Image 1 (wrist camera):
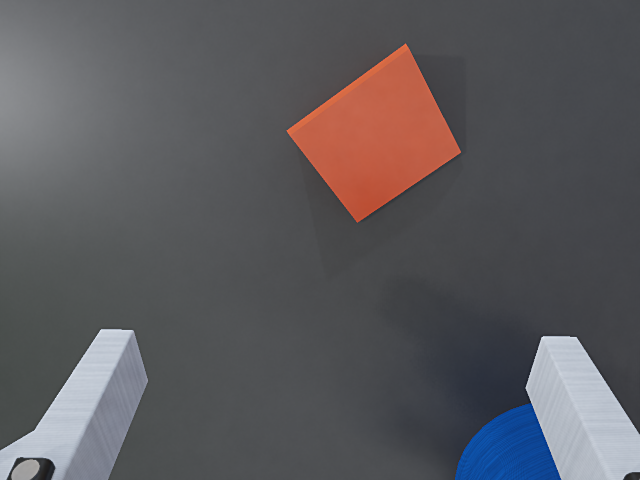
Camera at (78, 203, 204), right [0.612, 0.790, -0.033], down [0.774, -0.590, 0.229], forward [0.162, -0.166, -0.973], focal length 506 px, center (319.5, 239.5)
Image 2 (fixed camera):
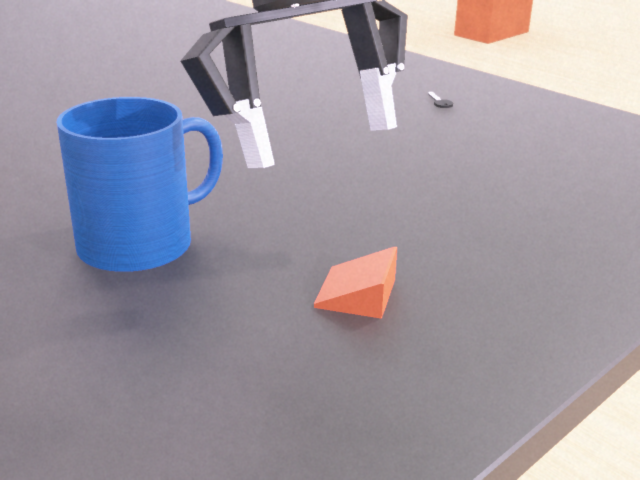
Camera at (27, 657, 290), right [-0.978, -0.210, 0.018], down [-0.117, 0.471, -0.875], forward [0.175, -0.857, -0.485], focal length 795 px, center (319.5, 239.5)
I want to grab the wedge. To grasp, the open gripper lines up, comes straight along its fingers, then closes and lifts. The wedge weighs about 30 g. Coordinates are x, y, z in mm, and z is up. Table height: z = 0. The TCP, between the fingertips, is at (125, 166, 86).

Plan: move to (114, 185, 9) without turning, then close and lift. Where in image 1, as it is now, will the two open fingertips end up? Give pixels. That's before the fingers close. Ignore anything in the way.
(232, 223) and (486, 225)

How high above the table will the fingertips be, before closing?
9 mm

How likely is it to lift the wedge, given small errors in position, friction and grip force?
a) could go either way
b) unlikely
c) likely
b
